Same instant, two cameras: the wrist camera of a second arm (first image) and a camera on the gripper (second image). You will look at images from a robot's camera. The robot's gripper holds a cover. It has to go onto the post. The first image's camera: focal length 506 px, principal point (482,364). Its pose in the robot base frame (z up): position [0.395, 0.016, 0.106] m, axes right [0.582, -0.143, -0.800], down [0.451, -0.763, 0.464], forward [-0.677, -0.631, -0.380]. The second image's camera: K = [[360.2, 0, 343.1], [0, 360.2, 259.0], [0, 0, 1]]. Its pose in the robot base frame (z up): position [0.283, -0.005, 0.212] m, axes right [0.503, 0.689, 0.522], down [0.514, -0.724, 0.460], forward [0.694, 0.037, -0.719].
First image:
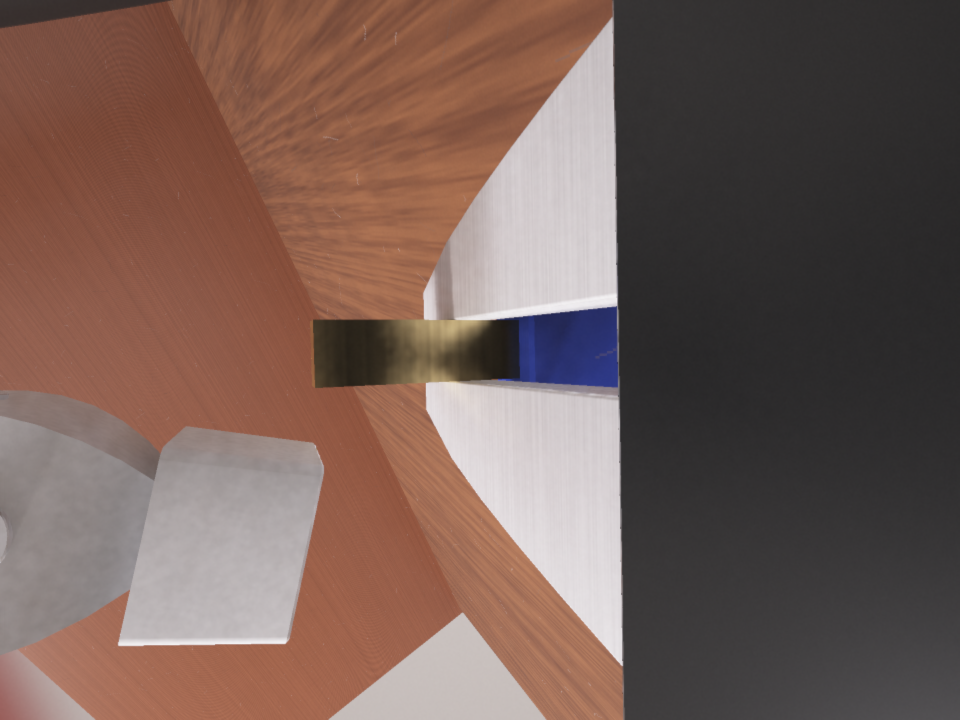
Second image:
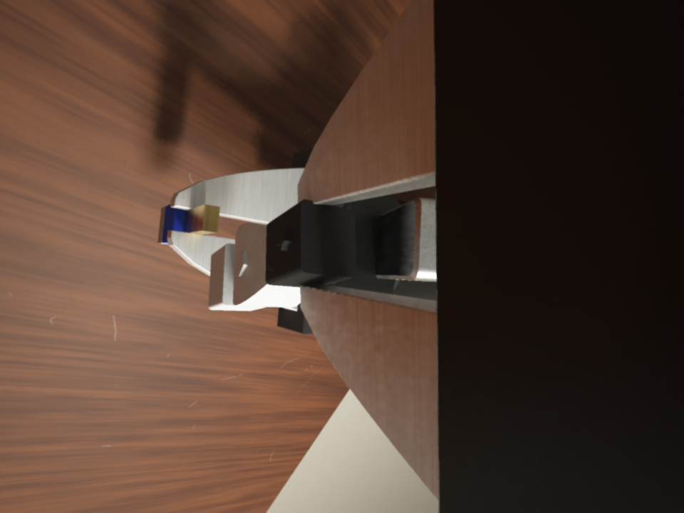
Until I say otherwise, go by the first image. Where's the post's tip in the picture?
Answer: (312,353)

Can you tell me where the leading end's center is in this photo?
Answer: (303,531)

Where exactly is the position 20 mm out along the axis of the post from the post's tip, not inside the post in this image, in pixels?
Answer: (130,358)

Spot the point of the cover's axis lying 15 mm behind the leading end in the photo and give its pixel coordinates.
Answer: (154,522)

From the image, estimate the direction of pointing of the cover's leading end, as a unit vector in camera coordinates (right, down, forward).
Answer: [0.91, 0.19, 0.38]

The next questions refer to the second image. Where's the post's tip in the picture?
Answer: (211,218)

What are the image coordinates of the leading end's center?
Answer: (232,282)

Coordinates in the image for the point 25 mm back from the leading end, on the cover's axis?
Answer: (261,269)

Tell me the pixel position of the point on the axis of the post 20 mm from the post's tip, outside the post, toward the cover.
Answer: (230,213)

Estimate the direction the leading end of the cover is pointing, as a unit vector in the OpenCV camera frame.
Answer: [-0.58, 0.20, 0.79]

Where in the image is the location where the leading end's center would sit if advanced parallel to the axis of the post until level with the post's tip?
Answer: (229,282)

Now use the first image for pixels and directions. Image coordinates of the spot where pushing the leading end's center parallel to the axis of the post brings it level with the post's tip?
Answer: (323,528)

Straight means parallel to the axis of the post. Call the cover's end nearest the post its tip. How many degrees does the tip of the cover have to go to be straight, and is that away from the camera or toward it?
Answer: 2°, toward the camera

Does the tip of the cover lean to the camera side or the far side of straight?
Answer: It leans to the far side, by 2°.

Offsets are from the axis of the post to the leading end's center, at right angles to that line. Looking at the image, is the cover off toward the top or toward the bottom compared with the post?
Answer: It's off toward the bottom of the image.

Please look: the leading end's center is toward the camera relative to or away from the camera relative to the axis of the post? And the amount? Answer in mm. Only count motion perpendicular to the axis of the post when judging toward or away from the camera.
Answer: 4.9 mm toward

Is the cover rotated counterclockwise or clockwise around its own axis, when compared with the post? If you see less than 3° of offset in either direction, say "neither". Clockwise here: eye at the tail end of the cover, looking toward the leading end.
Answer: neither

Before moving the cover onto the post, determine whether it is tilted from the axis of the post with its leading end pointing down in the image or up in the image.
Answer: Down

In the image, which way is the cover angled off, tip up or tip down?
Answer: Tip down

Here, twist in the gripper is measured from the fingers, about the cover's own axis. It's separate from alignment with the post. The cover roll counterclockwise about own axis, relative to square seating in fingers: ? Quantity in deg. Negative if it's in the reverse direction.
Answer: -9
